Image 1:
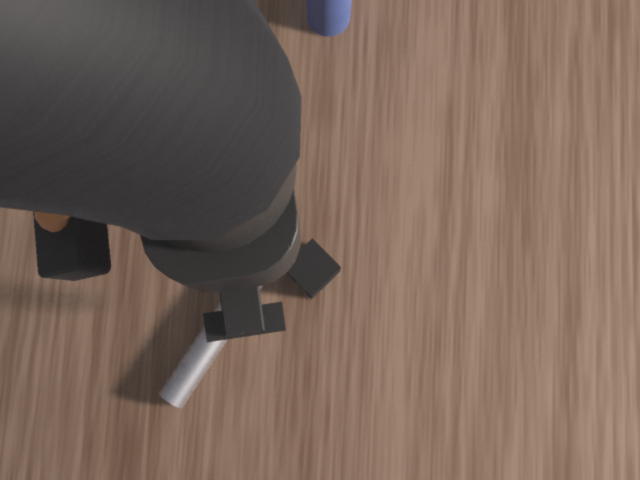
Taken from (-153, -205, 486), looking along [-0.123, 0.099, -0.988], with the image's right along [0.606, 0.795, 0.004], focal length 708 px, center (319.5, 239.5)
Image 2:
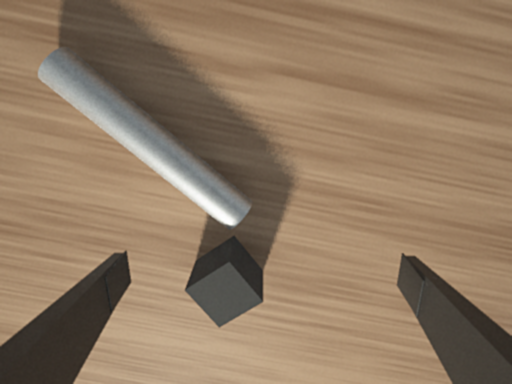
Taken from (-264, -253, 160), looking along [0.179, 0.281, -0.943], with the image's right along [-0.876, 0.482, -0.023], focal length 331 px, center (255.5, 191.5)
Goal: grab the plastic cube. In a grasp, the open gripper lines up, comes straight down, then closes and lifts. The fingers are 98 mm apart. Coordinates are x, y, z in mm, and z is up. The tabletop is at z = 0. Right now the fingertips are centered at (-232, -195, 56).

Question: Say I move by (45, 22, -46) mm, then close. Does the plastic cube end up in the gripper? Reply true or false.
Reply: true

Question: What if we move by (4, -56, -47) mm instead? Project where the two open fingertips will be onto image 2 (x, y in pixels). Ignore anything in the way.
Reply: (88, 119) and (304, 119)
